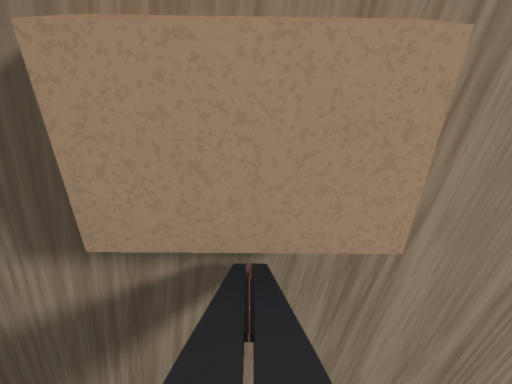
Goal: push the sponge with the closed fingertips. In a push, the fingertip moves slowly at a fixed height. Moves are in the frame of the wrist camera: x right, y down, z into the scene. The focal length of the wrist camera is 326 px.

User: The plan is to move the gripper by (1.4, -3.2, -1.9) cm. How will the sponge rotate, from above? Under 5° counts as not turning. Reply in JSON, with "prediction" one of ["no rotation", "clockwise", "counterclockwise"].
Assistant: {"prediction": "counterclockwise"}

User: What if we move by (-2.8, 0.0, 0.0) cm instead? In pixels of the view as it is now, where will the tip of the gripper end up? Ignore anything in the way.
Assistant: (178, 268)

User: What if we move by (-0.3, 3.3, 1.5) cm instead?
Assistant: (244, 335)
